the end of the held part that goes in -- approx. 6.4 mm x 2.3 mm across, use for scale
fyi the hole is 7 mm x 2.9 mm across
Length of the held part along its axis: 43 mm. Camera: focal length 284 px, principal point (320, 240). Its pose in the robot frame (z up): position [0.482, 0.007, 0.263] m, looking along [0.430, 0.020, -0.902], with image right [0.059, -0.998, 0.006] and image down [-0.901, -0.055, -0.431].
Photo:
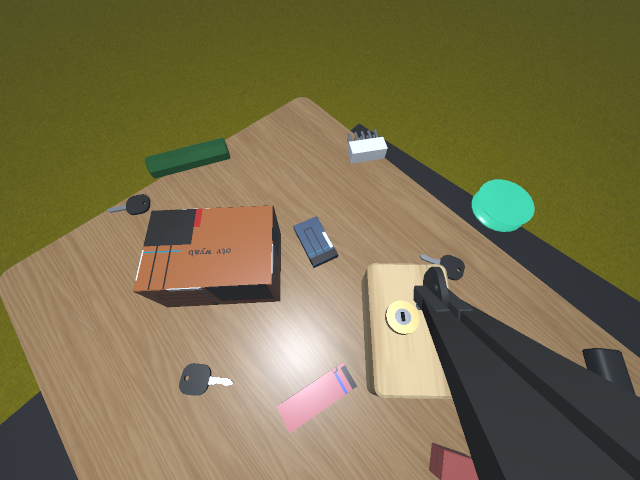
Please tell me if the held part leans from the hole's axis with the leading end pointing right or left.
Right
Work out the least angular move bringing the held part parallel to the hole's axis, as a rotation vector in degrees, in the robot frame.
[2, -2, 0]
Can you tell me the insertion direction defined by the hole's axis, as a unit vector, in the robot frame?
[0.00, 0.00, -1.00]
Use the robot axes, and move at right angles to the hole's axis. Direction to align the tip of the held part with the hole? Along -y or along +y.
-y
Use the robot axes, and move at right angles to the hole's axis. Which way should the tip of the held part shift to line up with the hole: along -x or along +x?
+x
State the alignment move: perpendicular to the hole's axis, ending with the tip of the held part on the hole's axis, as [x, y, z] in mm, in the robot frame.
[1.2, -2.0, 0.0]
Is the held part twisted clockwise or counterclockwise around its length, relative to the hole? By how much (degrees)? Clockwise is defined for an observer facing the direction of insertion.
Hard to tell from this view: probably between 12.0° clockwise and 16.0° counterclockwise. I'd look again from closer, or from another side.
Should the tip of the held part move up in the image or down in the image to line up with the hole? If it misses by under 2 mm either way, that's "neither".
neither
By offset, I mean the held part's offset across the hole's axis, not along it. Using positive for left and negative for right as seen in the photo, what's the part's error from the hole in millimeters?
+2.0 mm
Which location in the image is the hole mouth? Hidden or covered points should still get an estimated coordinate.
(403, 316)
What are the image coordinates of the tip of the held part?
(417, 306)
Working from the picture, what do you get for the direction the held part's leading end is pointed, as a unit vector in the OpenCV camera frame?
[0.02, 0.46, 0.89]
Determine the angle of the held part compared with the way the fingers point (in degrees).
39.2°
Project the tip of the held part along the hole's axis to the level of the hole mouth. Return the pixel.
(400, 318)
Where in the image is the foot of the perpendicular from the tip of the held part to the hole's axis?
(420, 304)
